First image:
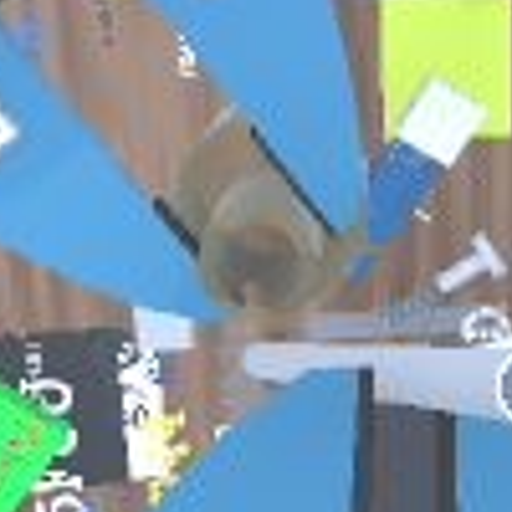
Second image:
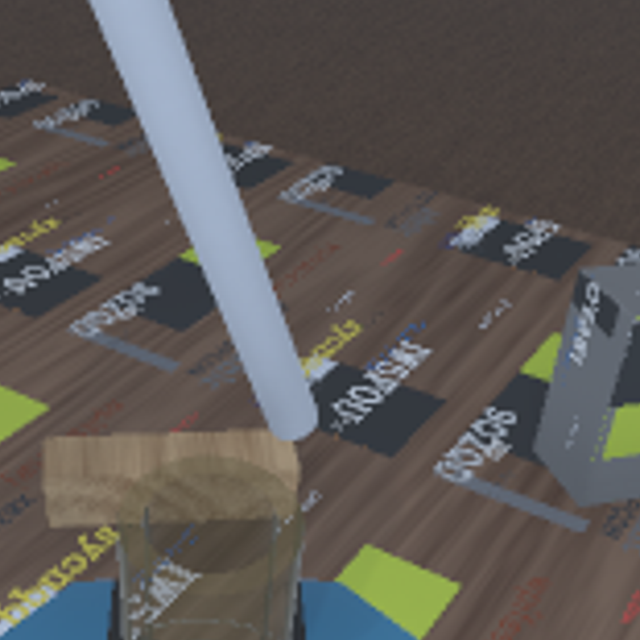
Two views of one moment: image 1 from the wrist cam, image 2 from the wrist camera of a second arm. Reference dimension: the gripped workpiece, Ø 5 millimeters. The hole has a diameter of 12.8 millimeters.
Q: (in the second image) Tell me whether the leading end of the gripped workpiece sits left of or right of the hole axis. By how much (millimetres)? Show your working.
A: Tip at [294, 420], hole at [211, 521]
Gap along the axis ≈ 2.8 mm
Pushed straight in, it lands at [291, 441]
Its miss has a component of 74.3 px right
Scale that way ≈ 10.19 px/mm
Offset = 74.3 / 10.19 = 7.3 mm
Final answer: Right, 7.3 mm
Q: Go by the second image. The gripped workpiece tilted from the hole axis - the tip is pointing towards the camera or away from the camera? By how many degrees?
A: Away, 7°
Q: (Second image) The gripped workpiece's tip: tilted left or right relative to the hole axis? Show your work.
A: Tip at [294, 420]
30 mm back along its center line: [198, 178]
If it were straight, that would be at [324, 141]
The difference has a component of 122.2 px left
At about 12.55 px/mm, that's 122.2 / 12.55 = 9.7 mm
Its rear end leans asin(9.7 / 30) = 19° that way, so its tip points right
Final answer: Right
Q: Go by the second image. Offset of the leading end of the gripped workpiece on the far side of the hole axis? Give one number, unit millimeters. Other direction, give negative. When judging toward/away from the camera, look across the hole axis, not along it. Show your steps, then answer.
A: The second image: tip at [294, 420], hole at [211, 521]
The first image: tip at [258, 360], hole at [257, 265]
Let g be the gap along the axis, d the offset away from the second image's camera, and s the offset to the right in the second image
s ≈ 7.3 mm
In the second image it looks 10.3 mm out along the axis: 0.68 g + 0.74 d - 0.04 s = 10.3
In the first image it looks 3.7 mm across the axis (right is positive): 0.73 d - 0.68 s = 3.7
Solving: g = 2.7 mm, d = 11.9 mm
Final answer: 11.9
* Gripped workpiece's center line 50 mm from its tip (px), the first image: [325, 366]
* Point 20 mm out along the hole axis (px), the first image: [248, 299]
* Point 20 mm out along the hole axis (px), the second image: [217, 354]
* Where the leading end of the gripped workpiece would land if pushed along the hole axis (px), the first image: [259, 354]
